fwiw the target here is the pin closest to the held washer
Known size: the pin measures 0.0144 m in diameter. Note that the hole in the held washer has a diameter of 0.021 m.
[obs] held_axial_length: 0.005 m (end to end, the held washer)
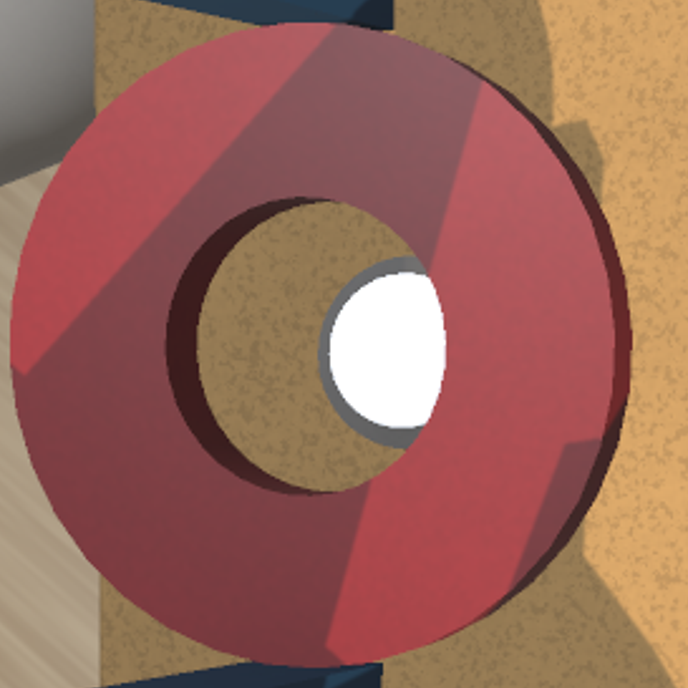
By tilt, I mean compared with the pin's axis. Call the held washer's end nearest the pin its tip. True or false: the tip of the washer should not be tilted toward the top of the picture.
True
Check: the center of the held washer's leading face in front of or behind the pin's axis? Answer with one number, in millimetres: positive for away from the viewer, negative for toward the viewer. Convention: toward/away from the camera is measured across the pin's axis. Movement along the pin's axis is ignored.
4.6
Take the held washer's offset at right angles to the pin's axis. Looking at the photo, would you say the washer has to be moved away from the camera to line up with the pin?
No
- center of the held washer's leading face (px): (331, 347)
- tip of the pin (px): (403, 350)
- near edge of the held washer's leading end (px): (626, 415)
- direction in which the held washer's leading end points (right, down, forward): [0.18, -0.03, 0.98]
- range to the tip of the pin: 15.5 cm
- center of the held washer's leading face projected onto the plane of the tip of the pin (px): (342, 349)
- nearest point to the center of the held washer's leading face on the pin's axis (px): (393, 348)
